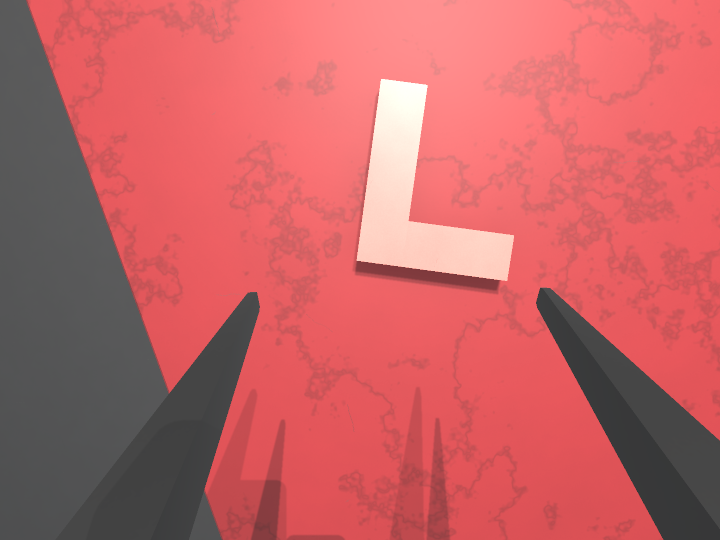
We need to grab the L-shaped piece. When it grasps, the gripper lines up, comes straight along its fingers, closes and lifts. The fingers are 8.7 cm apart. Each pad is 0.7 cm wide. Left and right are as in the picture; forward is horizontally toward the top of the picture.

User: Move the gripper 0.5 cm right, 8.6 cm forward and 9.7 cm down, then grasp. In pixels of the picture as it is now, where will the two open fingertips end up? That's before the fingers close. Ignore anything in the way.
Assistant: [313, 120] and [473, 117]

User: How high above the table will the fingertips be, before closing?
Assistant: 1.7 cm

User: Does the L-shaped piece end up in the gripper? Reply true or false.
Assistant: false

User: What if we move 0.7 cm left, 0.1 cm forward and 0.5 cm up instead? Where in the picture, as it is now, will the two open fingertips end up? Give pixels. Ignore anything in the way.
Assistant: [230, 298] and [521, 294]

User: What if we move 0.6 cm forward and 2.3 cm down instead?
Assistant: [274, 274] and [510, 270]

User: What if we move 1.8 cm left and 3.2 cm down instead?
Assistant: [235, 288] and [456, 285]

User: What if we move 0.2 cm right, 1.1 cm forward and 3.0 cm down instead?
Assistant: [284, 261] and [510, 257]
